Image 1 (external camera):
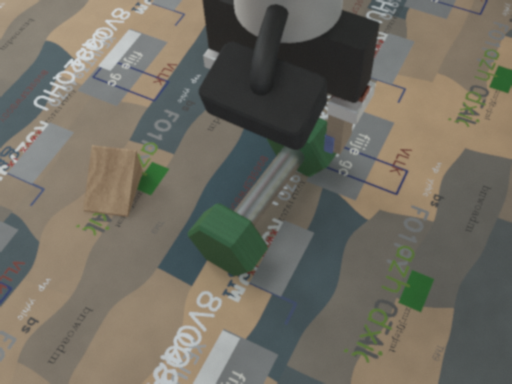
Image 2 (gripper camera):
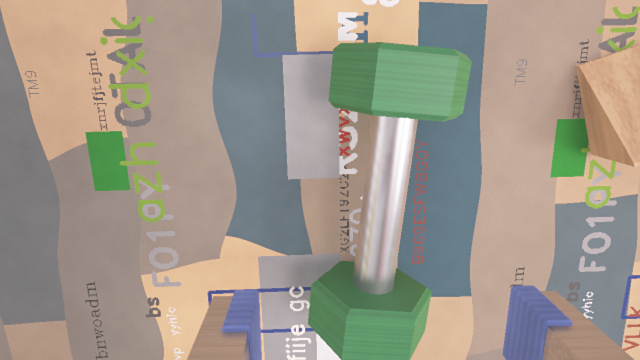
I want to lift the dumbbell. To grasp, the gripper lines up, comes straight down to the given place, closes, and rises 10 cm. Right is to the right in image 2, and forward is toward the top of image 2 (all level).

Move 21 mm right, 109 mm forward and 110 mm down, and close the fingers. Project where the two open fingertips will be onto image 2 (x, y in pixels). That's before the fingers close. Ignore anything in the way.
(318, 5) and (469, 6)

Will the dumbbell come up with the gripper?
No
